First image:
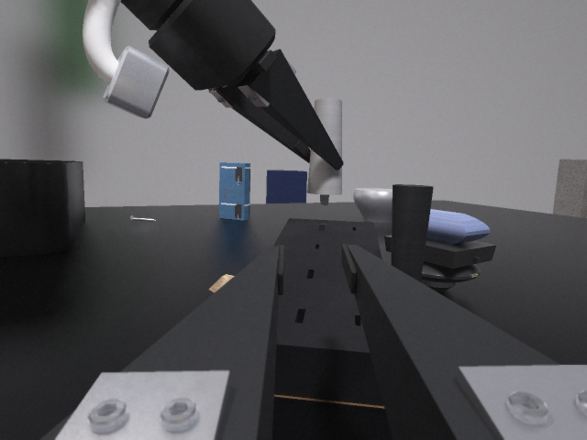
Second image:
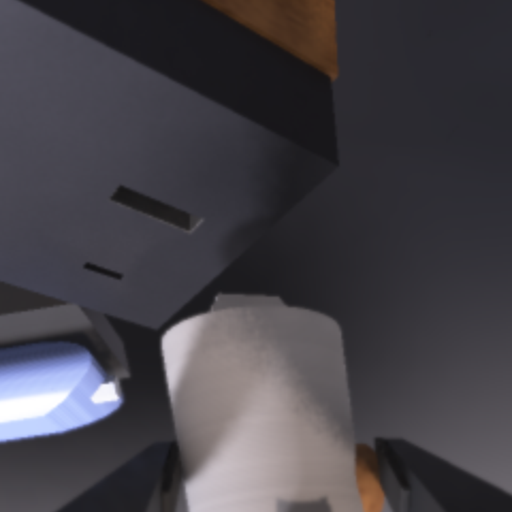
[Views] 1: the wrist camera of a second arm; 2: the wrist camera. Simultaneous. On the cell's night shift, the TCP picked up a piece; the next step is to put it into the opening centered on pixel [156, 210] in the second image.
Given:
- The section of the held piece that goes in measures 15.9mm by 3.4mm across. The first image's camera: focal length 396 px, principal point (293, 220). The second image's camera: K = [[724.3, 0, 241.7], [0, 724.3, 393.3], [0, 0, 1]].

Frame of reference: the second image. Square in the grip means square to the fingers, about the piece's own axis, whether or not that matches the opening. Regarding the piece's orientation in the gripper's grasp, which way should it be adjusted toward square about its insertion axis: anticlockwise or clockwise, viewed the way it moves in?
Anticlockwise
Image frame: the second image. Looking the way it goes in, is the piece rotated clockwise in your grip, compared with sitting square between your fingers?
Yes
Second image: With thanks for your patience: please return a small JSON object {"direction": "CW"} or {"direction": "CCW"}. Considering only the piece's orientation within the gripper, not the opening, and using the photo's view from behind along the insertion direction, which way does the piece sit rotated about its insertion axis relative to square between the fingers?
{"direction": "CW"}
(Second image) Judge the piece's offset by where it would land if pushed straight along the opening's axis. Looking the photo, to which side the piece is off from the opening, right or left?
Right
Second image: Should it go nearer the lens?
Yes
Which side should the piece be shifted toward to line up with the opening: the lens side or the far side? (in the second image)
the lens side
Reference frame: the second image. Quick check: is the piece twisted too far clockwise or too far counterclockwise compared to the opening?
counterclockwise
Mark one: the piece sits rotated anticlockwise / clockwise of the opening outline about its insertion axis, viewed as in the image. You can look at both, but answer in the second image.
anticlockwise
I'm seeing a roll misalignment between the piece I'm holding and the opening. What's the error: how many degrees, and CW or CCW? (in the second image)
16° CCW
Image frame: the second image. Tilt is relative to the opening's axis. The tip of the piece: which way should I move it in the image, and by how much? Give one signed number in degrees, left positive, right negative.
-7°
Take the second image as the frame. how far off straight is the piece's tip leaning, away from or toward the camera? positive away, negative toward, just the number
-4°
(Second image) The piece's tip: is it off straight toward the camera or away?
Toward, by 4°.
